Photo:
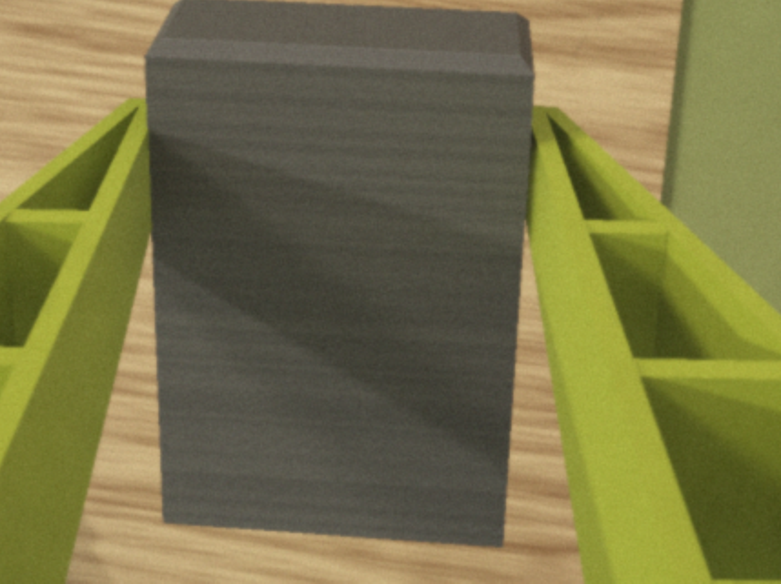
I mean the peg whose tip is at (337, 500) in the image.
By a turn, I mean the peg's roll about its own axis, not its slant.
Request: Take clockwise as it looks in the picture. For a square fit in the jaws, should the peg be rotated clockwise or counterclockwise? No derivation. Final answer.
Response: counterclockwise
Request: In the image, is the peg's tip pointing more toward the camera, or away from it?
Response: away
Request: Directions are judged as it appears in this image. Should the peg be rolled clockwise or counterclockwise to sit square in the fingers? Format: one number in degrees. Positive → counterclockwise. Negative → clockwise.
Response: 4.0
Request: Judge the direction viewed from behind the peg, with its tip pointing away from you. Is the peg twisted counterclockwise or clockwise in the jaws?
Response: clockwise
